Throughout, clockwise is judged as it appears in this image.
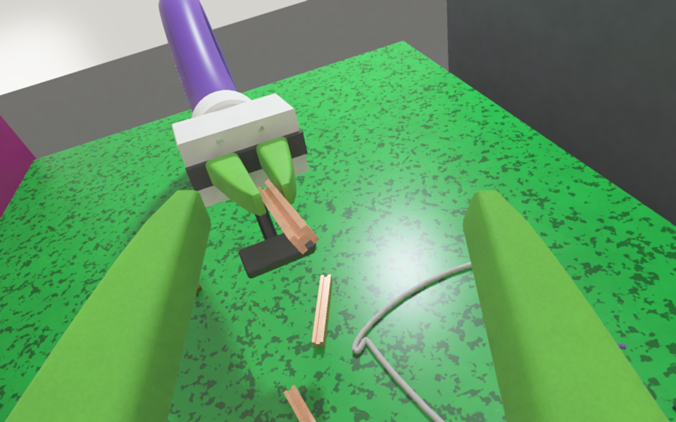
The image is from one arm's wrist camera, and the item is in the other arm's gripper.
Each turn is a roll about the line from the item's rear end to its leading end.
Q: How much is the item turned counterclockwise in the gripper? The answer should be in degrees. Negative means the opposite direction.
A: 22
